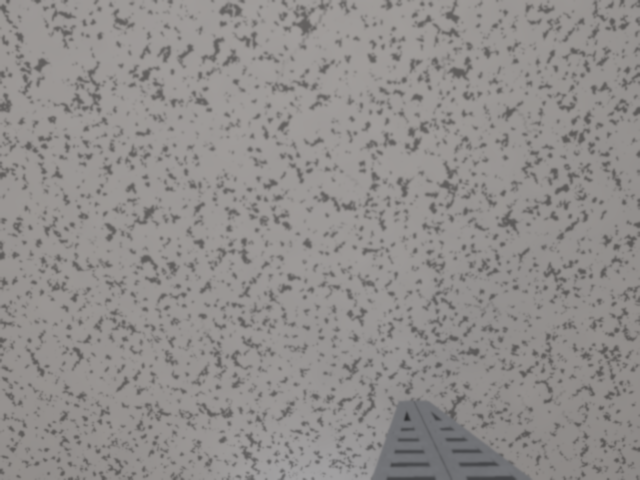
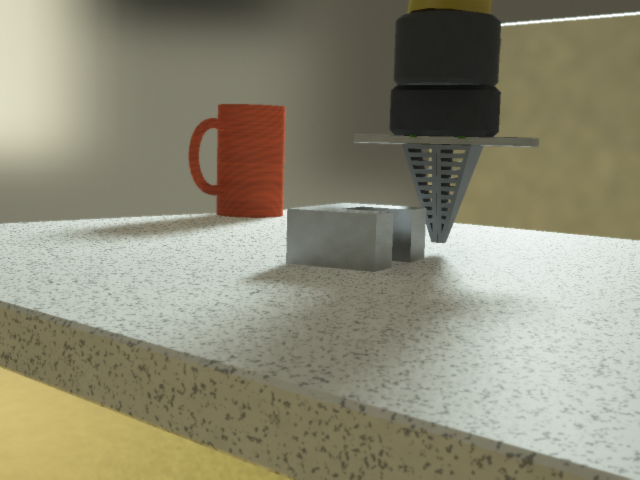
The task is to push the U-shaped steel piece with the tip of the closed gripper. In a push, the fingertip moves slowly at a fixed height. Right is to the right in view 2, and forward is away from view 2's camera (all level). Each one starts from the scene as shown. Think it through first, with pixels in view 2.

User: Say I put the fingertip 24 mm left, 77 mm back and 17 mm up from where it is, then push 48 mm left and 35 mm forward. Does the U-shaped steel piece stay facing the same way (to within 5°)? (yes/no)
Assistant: Center of mass: [353, 234]
Path: [417, 226] to [336, 219]
The line of the push goes through the center of mass.
That leaves almost no lever to turn it.
Answer: yes

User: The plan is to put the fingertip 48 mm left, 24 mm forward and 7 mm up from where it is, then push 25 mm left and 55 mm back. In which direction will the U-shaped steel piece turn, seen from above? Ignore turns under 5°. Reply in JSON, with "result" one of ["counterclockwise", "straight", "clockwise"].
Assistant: Center of mass: [353, 234]
Path: [367, 227] to [333, 234]
Looking along the push, its line passes 19 mm right of the center of mass.
Pushing on the right turns it counterclockwise.
Answer: {"result": "counterclockwise"}
